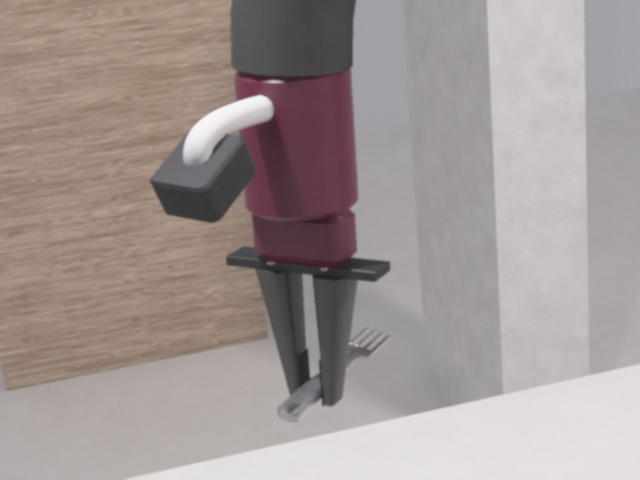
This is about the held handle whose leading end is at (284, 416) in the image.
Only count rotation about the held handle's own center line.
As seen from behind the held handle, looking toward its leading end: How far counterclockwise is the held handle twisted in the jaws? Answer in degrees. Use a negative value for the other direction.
10

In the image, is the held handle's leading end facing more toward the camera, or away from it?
toward
